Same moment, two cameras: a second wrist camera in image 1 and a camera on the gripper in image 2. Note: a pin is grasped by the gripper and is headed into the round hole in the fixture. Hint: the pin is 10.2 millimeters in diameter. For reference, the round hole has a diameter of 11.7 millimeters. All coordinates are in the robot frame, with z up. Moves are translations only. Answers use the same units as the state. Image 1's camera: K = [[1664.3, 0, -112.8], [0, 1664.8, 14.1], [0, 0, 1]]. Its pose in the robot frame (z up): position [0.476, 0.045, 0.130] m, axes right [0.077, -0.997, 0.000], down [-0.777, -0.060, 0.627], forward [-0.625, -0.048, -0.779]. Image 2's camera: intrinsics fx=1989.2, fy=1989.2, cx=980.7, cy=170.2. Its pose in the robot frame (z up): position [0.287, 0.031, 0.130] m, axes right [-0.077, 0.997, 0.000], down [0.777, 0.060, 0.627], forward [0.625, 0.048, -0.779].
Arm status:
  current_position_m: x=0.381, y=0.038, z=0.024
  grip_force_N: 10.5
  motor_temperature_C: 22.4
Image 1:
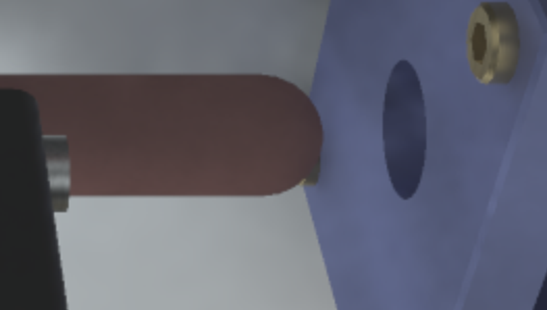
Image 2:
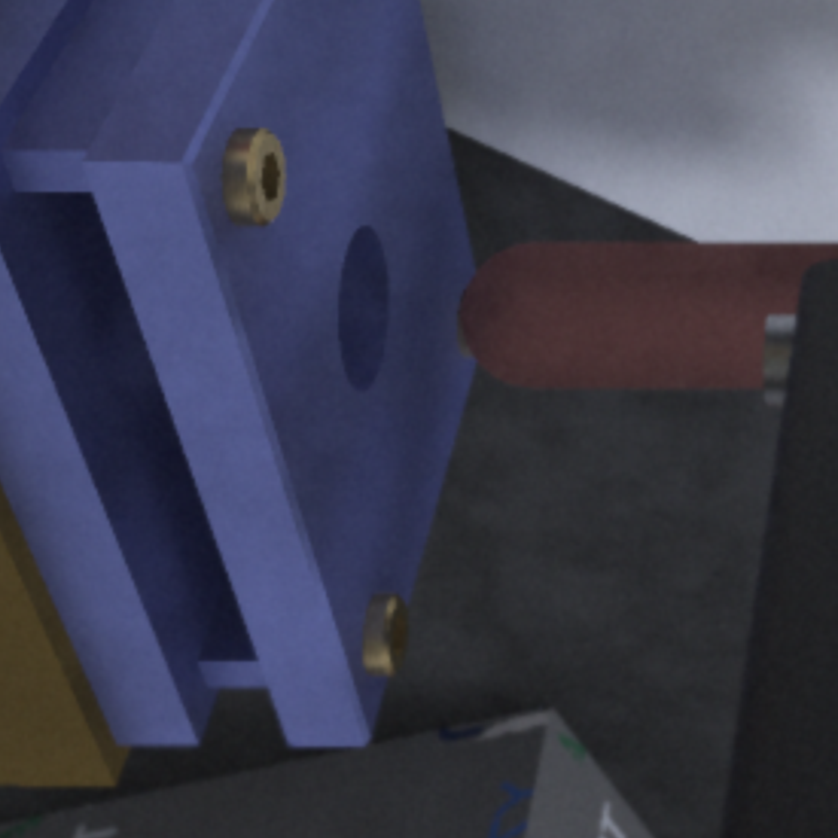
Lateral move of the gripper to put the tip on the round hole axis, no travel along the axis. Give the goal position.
x=0.381, y=0.038, z=0.023
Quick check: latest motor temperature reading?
22.4 C
